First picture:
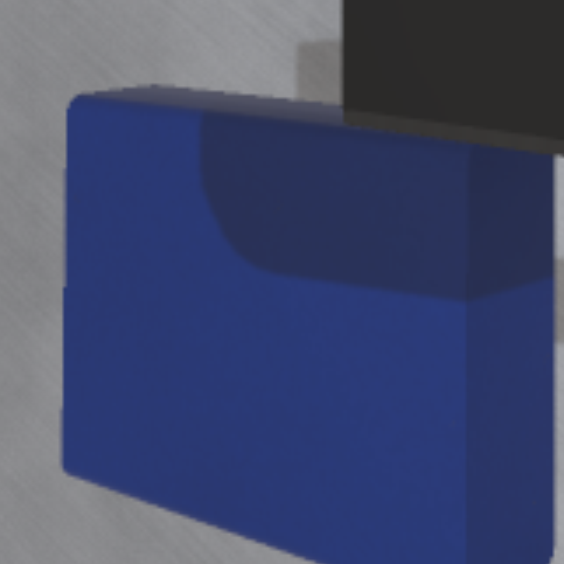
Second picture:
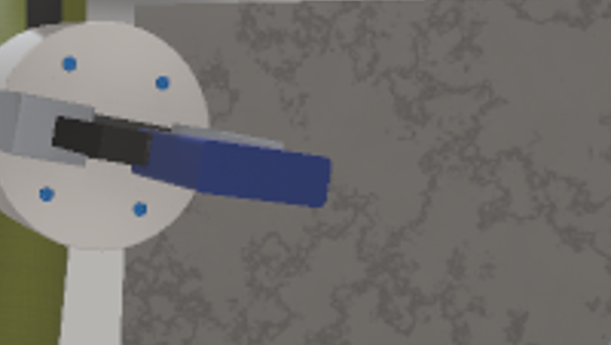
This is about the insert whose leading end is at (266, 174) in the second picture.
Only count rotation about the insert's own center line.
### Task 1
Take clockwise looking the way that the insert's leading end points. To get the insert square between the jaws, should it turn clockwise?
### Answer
no

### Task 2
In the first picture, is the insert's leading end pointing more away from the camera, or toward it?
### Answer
away

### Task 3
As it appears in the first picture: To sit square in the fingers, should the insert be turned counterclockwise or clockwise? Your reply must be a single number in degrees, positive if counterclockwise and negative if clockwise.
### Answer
2

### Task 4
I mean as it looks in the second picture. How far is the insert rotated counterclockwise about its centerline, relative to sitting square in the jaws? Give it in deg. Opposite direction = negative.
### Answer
2
